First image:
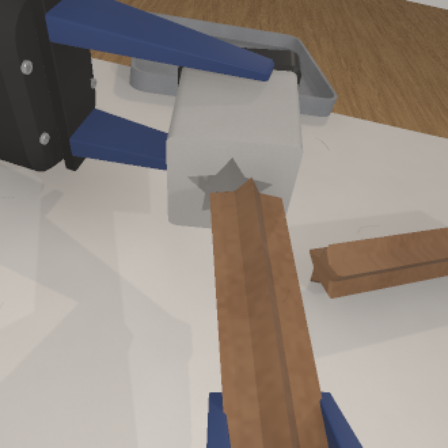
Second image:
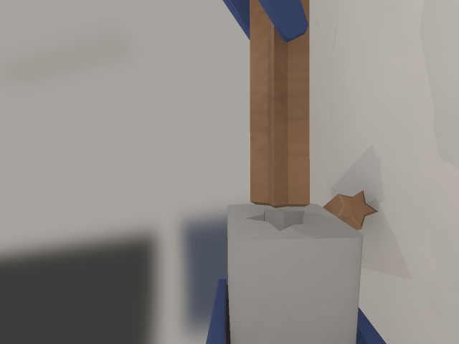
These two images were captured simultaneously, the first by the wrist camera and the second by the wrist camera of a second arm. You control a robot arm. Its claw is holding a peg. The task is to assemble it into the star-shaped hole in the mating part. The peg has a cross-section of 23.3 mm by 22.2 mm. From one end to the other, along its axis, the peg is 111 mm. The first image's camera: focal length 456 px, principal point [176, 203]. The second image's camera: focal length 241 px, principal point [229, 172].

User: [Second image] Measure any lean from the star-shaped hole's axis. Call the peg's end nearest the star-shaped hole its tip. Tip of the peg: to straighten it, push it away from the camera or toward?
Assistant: Away
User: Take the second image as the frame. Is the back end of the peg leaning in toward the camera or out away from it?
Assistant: away
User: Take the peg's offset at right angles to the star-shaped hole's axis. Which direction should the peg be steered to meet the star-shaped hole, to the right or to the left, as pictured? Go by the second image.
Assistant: It should be steered to the right.
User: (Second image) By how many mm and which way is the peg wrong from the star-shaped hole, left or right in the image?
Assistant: 1 mm left
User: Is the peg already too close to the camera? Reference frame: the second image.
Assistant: No
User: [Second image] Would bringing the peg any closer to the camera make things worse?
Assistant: No
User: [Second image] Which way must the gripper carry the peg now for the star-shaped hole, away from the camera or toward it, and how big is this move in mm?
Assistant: Toward the camera, 5 mm.
